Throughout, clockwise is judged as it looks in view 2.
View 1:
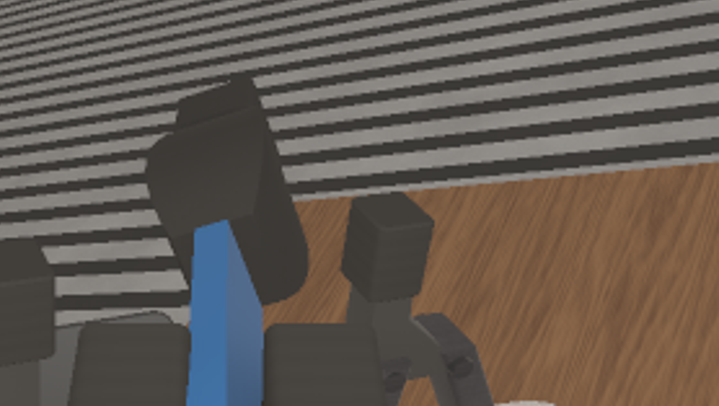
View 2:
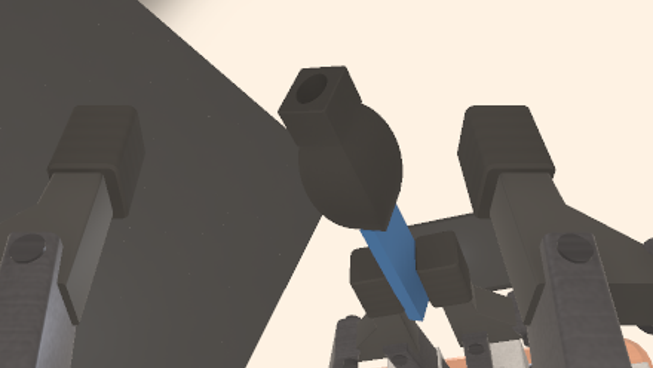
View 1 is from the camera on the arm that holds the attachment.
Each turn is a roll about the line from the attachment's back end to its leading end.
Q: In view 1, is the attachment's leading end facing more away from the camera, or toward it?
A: Away
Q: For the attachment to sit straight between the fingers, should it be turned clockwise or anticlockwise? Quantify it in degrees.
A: Anticlockwise, 19.0°
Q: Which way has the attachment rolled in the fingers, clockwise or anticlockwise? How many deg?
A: Clockwise, 19.0°
